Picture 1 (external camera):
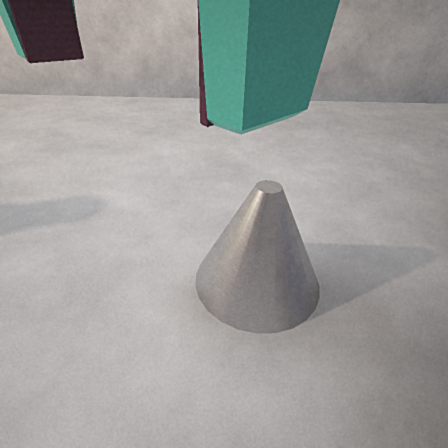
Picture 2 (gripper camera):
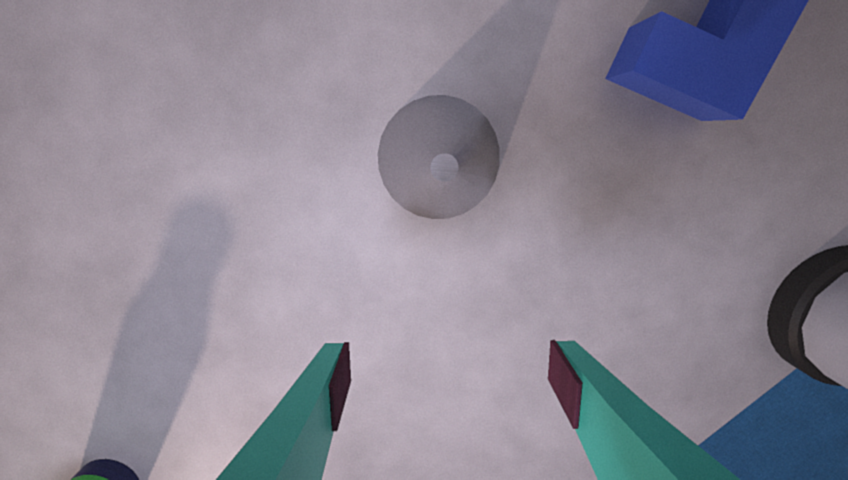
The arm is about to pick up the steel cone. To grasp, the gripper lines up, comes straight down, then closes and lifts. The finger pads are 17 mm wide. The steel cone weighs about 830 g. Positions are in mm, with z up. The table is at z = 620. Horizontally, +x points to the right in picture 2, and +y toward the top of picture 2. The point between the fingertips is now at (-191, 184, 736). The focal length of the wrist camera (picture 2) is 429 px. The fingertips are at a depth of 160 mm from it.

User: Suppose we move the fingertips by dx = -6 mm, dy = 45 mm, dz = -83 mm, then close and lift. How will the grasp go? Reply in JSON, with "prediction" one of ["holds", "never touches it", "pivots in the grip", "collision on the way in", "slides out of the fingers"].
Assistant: {"prediction": "slides out of the fingers"}

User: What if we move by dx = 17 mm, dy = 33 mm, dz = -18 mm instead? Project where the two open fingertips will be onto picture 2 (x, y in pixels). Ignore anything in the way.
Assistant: (396, 263) and (583, 261)

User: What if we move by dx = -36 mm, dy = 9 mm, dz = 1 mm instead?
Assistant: (250, 341) and (452, 339)

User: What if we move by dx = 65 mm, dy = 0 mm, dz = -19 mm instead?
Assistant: (514, 337) and (691, 335)

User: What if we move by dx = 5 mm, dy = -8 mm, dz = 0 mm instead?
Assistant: (365, 379) and (561, 377)
